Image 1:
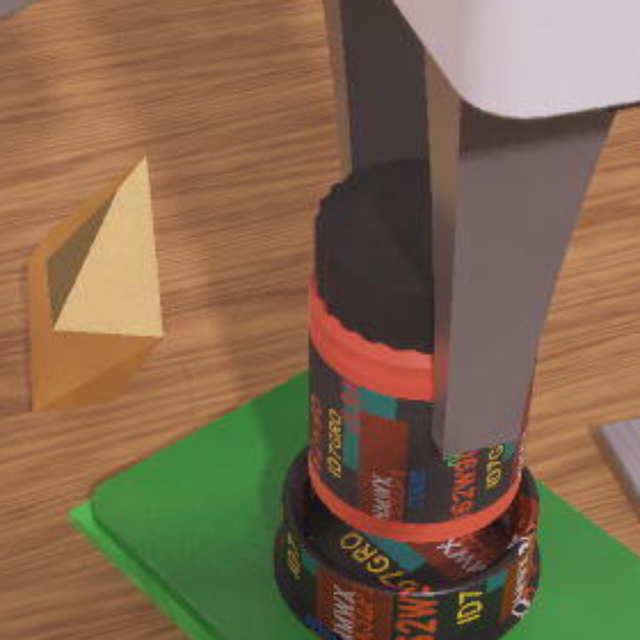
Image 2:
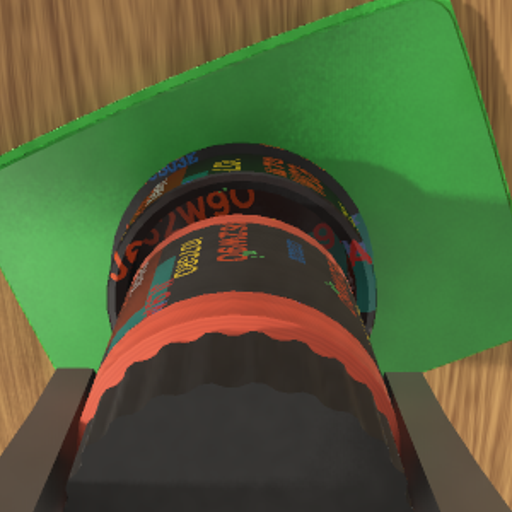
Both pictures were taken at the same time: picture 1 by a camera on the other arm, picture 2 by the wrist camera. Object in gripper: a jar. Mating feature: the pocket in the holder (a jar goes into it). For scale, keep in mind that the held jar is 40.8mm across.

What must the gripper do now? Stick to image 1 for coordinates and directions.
It's lined up and straight, so push it straight in.
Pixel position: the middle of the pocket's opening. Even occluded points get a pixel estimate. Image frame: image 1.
[410, 496]
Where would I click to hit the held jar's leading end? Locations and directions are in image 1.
[414, 471]
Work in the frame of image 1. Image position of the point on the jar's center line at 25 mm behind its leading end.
[420, 374]
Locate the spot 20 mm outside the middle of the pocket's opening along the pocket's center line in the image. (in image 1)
[415, 421]
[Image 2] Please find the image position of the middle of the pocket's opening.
[241, 306]
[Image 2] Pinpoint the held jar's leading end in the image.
[240, 322]
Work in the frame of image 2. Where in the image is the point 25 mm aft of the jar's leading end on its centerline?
[239, 390]
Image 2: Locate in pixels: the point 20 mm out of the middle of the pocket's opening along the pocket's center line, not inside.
[241, 353]
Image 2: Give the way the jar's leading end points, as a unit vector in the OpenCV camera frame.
[0.00, -0.44, 0.90]
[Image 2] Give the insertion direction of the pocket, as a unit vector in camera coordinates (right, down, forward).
[0.00, -0.44, 0.90]
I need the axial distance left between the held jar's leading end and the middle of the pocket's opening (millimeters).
7.0
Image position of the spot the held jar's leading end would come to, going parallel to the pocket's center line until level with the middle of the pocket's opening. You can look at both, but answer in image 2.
[240, 307]
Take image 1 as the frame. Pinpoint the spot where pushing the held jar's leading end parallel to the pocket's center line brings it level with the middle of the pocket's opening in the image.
[412, 497]
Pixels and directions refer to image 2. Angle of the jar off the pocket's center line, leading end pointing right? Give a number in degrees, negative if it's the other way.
0
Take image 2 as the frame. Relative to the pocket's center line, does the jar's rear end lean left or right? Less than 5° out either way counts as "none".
none
